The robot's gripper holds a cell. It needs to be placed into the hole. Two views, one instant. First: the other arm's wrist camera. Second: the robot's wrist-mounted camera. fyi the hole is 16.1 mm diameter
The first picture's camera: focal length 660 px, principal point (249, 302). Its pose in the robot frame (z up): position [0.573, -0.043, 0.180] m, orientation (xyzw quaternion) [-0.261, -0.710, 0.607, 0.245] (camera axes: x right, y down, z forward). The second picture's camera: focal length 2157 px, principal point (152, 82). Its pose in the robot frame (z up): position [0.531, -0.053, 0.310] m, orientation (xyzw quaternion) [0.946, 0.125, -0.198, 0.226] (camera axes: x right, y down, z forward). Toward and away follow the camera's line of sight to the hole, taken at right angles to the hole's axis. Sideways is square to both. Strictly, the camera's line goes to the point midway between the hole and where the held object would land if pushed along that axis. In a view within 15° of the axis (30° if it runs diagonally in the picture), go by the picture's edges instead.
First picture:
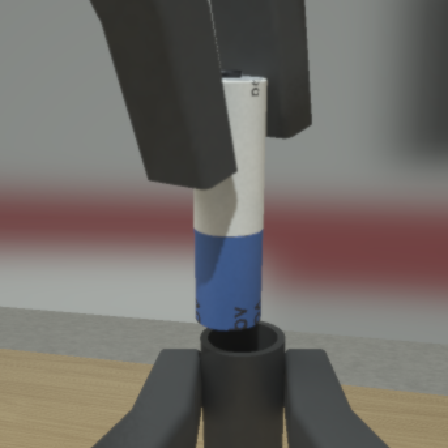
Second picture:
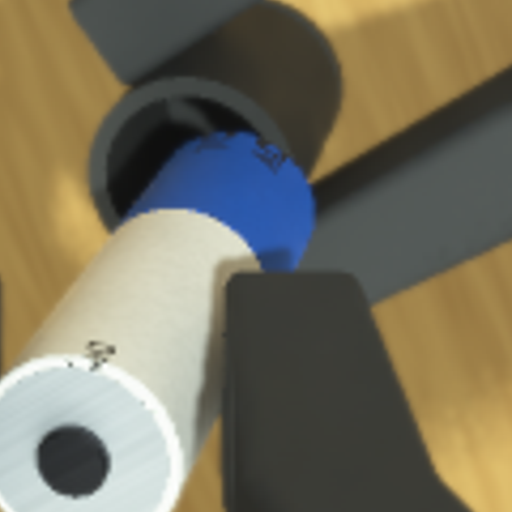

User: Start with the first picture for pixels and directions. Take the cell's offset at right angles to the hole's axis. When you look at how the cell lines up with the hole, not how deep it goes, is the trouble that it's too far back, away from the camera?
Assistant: No

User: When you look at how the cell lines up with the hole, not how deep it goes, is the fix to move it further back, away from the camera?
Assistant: Yes

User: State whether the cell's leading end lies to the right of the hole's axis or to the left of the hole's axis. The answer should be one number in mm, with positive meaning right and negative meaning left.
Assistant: -3.2

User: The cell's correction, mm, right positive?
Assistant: 3.2 mm

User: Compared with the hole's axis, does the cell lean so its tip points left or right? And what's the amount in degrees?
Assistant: Left, 1 deg
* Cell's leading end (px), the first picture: (228, 318)
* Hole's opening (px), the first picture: (242, 336)
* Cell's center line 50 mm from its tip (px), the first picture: (229, 77)
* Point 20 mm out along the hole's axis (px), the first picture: (242, 253)
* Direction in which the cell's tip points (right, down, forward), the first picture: [-0.02, 0.93, 0.37]
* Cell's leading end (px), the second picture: (235, 207)
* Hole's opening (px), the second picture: (190, 179)
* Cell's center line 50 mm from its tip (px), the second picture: (75, 457)
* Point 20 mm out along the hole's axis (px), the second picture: (141, 257)
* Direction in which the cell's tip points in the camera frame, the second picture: [0.25, -0.28, 0.93]
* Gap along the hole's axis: 6.5 mm
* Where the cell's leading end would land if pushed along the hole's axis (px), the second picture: (248, 183)
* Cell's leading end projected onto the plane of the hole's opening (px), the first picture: (228, 345)

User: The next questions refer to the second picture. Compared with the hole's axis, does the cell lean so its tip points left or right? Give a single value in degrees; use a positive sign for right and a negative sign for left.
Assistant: +1
